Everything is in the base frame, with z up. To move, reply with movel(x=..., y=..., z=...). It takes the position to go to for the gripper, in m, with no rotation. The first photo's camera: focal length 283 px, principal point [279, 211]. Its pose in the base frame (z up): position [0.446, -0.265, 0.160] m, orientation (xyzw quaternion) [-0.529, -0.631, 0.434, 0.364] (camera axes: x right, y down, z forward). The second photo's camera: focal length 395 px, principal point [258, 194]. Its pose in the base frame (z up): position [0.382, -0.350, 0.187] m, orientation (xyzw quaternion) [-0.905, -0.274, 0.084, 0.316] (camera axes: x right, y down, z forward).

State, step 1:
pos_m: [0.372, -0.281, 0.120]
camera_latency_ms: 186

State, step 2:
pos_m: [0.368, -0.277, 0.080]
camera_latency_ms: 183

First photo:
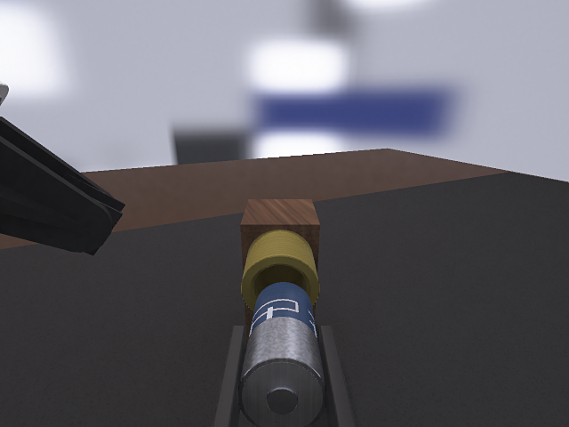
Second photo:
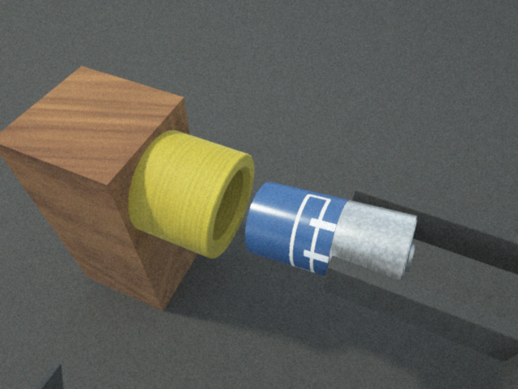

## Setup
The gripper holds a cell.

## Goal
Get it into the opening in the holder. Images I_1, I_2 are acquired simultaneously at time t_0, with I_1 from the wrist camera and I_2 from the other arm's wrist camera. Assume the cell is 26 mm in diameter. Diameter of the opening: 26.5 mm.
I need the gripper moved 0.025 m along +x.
movel(x=0.393, y=-0.277, z=0.080)

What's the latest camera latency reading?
183 ms

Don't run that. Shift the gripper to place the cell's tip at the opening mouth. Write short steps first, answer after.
Now at [0.368, -0.277, 0.080]
Move by [-0.010, -0.003, 0.002]
x: 0.368 - 0.010 = 0.358
y: -0.277 - 0.003 = -0.280
z: 0.080 + 0.002 = 0.082
Final answer: movel(x=0.358, y=-0.280, z=0.082)
